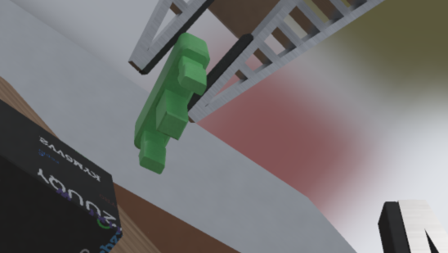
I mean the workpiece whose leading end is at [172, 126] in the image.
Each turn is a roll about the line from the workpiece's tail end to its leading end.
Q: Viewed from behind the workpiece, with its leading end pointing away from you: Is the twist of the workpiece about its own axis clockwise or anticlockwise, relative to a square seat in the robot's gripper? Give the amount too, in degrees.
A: 19.1 degrees clockwise
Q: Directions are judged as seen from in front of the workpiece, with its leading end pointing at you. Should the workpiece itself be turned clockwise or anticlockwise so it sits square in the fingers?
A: Clockwise
